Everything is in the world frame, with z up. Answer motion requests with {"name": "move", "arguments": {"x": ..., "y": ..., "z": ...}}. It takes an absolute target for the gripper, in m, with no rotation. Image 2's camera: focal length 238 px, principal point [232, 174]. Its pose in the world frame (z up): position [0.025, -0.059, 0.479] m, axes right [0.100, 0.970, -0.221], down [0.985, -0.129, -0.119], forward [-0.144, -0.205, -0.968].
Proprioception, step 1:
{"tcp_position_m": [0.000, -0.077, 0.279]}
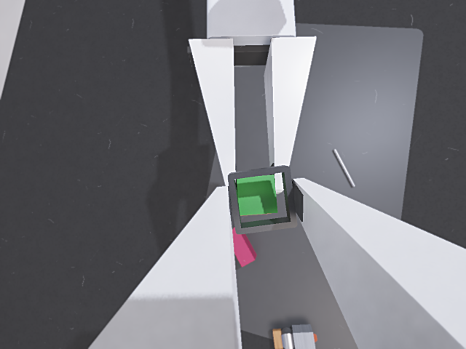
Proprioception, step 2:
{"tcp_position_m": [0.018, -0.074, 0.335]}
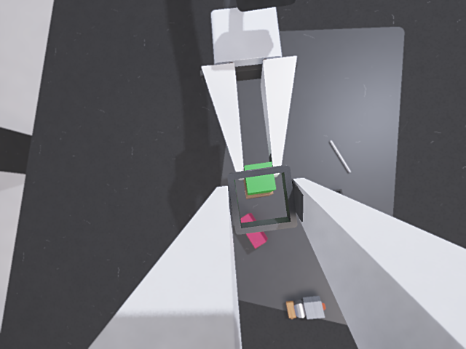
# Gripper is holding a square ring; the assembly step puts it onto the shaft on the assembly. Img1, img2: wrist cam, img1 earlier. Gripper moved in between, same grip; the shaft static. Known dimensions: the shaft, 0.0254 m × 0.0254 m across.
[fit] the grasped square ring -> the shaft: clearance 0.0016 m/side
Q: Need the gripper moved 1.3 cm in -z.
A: {"name": "move", "arguments": {"x": 0.018, "y": -0.074, "z": 0.322}}
